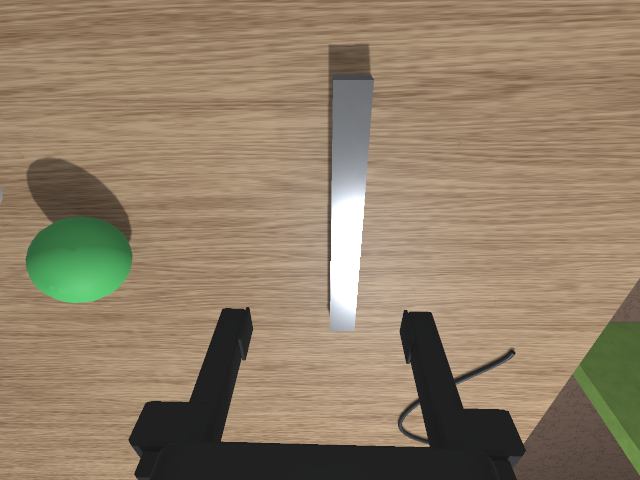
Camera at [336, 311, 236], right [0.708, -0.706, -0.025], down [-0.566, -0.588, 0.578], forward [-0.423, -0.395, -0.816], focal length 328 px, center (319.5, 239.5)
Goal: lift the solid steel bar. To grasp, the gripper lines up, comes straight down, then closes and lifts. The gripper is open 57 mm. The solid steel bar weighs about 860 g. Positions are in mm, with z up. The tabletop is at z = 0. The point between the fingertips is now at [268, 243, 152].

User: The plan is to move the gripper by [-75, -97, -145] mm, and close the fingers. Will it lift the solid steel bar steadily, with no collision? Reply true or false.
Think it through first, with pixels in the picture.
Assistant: Open fingertips: [312, 287] and [371, 288]
Their height above the table: 7 mm
Way in: clear.
The fingers overlap it by 12 mm from their tips.
Width at the pads: 24 mm
Once gripped, the pads press on it head-on.
Weight: about 860 g
Center of mass: [345, 230], 68 mm horizontally from the middle of where it's gripped
That's more twist than the pads can resist.
Answer: false

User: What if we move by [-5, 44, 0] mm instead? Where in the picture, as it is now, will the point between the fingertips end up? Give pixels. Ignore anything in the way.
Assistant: [222, 259]

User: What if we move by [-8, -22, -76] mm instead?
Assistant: [343, 245]

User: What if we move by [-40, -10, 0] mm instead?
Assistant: [278, 372]

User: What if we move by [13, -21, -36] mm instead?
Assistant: [377, 270]
